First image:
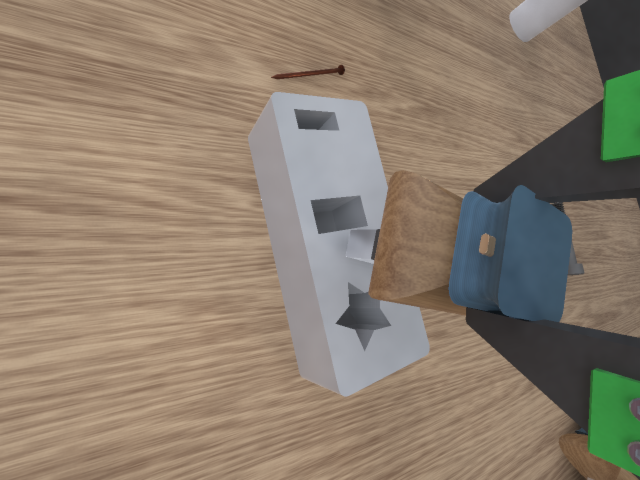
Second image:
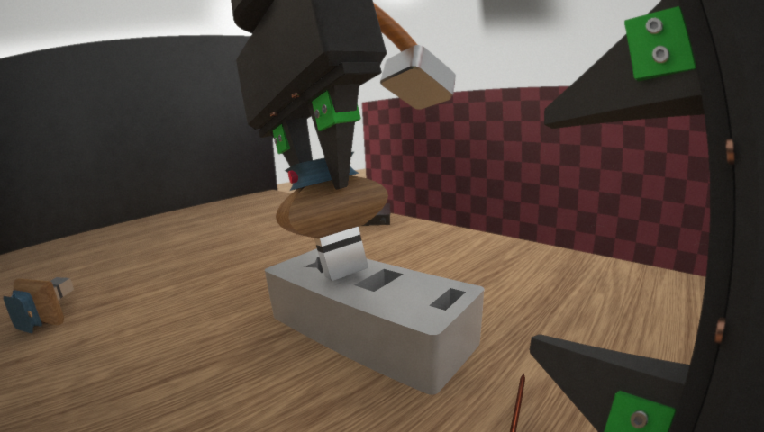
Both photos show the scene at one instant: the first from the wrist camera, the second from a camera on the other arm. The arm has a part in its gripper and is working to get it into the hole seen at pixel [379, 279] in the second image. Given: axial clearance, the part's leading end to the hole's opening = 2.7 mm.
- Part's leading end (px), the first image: (367, 249)
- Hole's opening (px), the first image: (340, 213)
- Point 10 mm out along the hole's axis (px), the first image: (353, 207)
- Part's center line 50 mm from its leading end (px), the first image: (474, 256)
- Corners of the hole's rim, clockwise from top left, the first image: (310, 200), (360, 195), (367, 226), (318, 234)
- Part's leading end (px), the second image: (346, 273)
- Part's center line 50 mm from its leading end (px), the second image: (325, 191)
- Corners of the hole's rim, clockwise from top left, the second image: (353, 285), (383, 268), (403, 273), (374, 291)
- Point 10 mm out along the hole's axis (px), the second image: (378, 263)
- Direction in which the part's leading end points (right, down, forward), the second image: [0.23, 0.97, 0.12]
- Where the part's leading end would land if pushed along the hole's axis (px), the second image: (347, 277)
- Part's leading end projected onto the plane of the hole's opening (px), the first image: (363, 250)
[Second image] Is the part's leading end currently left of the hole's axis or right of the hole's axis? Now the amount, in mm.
Left, 18.7 mm
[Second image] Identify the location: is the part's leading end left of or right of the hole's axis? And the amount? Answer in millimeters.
Left, 18.7 mm
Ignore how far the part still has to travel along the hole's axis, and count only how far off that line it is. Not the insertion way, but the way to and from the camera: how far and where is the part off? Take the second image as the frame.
6.8 mm too far from the camera
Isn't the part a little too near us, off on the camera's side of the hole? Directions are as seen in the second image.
No
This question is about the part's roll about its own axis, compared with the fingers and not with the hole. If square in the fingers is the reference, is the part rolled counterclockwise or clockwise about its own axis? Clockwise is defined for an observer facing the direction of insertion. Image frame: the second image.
Clockwise
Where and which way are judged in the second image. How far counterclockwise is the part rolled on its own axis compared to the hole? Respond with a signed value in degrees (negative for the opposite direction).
-22.0
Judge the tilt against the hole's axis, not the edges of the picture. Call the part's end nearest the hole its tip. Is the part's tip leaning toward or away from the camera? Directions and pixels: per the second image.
It's leaning toward the camera.
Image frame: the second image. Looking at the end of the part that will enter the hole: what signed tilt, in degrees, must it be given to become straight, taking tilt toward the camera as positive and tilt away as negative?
-8.2°
